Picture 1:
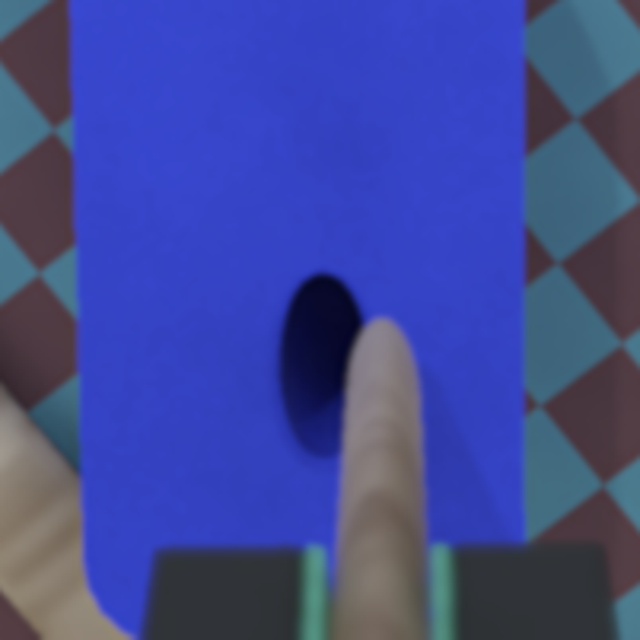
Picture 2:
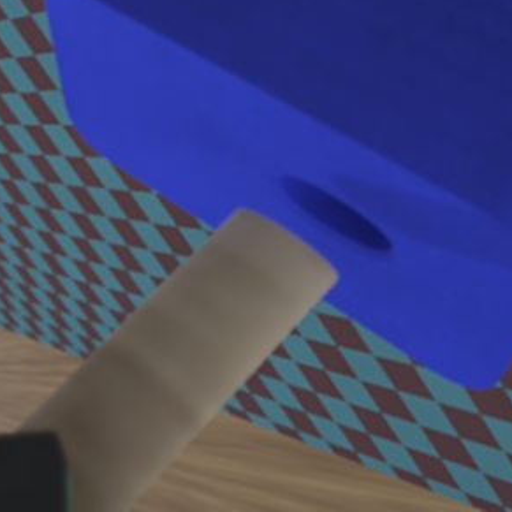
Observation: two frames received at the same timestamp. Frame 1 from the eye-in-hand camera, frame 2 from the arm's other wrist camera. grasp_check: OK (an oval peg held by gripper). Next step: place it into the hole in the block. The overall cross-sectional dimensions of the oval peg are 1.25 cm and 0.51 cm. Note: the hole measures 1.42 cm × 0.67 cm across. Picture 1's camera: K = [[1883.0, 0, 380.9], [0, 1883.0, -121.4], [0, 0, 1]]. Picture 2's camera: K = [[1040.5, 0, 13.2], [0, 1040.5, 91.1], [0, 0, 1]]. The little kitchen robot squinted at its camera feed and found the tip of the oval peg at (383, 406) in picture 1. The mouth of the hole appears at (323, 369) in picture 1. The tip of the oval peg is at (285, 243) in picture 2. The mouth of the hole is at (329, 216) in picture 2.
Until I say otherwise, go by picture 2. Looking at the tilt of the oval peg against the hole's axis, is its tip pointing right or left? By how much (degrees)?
2° right
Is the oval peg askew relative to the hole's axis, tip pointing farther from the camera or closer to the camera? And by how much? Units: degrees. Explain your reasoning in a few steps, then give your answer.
If it were straight, the oval peg would be seen about 63° from end-on
It's seen about 63° from end-on
Its back end leans 63 - 63 = 0°
=> 0°
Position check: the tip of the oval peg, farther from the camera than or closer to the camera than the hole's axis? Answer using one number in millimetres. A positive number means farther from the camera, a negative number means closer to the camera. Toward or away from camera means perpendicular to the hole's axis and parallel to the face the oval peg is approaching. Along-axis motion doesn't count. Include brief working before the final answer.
Picture 2: tip at (285, 243), hole at (329, 216)
Picture 1: tip at (383, 406), hole at (323, 369)
Let g be the gap along the axis, d the offset away from picture 2's camera, and s the offset to the right in picture 2
s ≈ -1.5 mm
In picture 2 it looks 5.0 mm out along the axis: 0.87 g + 0.49 d = 5.0
In picture 1 it looks 4.5 mm across the axis (right is positive): -0.99 d - 0.14 s = 4.5
Solving: g = 8.2 mm, d = -4.3 mm
=> -4.3
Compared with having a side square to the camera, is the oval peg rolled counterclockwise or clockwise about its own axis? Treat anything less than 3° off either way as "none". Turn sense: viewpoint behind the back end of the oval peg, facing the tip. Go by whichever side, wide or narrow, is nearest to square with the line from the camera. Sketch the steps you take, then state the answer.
Across its tip, its midline runs from (238, 211) to (336, 277)
Square to the camera, that would run from (240, 202) to (332, 286)
So it's rolled about 20° counterclockwise
=> counterclockwise
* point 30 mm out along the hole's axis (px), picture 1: (295, 546)
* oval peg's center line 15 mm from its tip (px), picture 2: (189, 343)
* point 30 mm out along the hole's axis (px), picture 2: (152, 420)
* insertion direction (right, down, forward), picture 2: [0.69, -0.62, 0.38]
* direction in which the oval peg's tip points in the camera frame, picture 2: [0.72, -0.59, 0.37]
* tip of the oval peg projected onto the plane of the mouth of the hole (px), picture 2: (331, 191)
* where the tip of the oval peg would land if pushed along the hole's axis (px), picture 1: (386, 367)
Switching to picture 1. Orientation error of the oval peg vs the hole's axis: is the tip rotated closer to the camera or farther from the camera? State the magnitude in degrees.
2° farther
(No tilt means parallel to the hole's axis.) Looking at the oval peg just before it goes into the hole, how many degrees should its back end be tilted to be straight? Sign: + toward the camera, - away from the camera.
-2°
